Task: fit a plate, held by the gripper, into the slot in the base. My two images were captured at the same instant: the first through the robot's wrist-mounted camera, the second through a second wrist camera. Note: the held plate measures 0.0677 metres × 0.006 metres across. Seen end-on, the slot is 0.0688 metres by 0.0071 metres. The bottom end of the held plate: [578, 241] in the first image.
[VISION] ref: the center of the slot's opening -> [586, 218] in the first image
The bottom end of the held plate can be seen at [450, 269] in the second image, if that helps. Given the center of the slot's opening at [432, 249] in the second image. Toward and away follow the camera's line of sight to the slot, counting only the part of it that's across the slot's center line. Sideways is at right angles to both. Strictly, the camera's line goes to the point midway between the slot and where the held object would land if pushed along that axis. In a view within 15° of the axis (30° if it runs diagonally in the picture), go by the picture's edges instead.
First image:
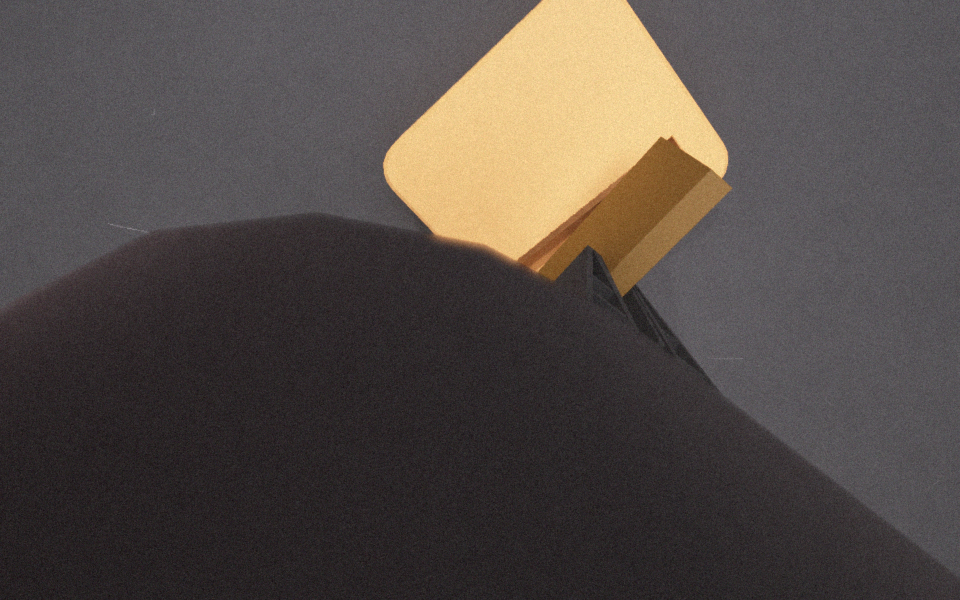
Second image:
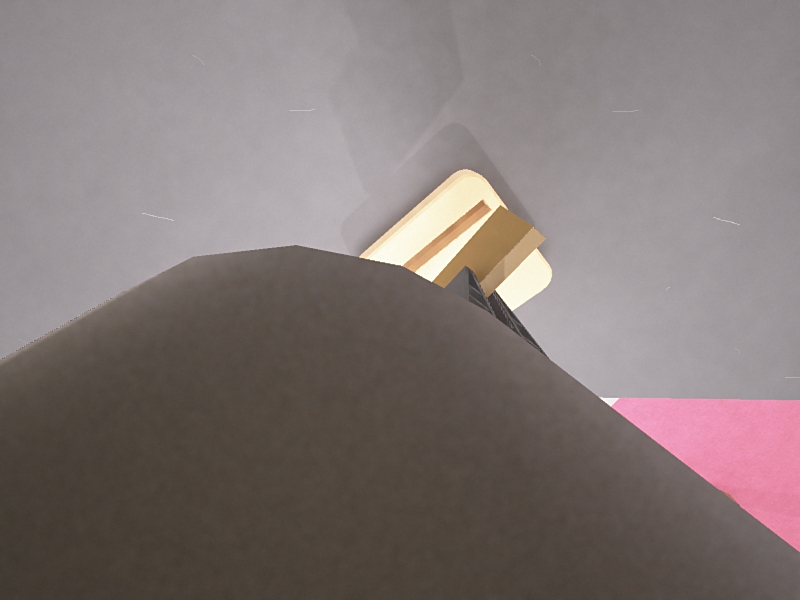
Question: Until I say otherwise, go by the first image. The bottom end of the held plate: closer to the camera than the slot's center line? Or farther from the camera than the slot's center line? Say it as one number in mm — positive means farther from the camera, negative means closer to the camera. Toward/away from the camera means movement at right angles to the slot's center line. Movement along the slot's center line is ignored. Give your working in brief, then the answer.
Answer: The first image: leading end at [578, 241], slot at [586, 218]
The second image: leading end at [450, 269], slot at [432, 249]
Let g be the gap along the axis, d the offset away from the first image's camera, and s the offset to the right in the first image
s ≈ -5.2 mm
In the first image it looks 4.6 mm out along the axis: 0.33 g + 0.94 d + 0.04 s = 4.6
In the second image it looks 10.6 mm out along the axis: 0.31 g - 0.92 d + 0.24 s = 10.6
Solving: g = 26.2 mm, d = -4.1 mm
Answer: -4.1

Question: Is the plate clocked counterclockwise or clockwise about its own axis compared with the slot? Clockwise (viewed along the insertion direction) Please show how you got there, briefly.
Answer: Across its leading end, its midline runs from [501, 325] to [669, 143]
Matched to the slot, that would run from [486, 312] to [684, 160]
So it's rolled about 10° counterclockwise
Answer: counterclockwise
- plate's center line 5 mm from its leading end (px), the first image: [580, 248]
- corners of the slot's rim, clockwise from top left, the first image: [497, 276], [672, 136], [685, 154], [511, 290]
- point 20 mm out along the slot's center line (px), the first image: [597, 238]
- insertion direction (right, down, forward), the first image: [0.01, -0.43, 0.90]
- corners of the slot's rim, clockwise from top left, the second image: [378, 285], [483, 198], [491, 210], [387, 294]
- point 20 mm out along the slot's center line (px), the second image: [434, 262]
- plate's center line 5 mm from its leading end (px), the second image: [452, 273]
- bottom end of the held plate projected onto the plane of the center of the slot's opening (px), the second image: [444, 251]
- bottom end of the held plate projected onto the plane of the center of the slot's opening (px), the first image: [566, 214]
